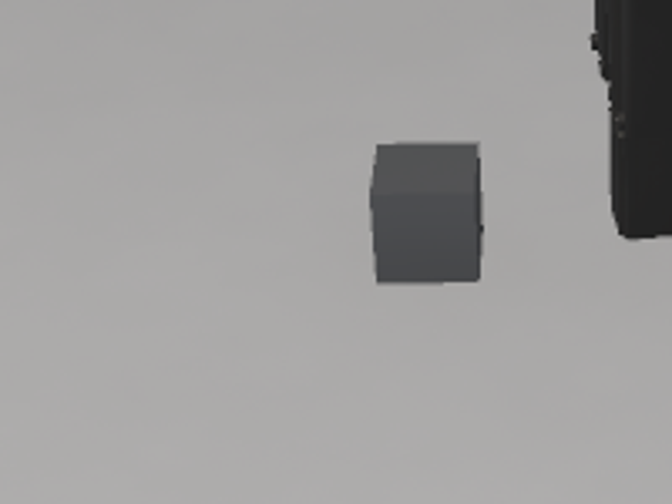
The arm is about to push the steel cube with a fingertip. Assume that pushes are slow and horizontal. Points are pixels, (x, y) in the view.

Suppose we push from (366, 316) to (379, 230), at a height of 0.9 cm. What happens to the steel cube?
It slides, and turns clockwise by about 50° (seen from above).

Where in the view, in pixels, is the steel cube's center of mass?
(427, 212)

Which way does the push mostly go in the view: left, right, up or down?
up
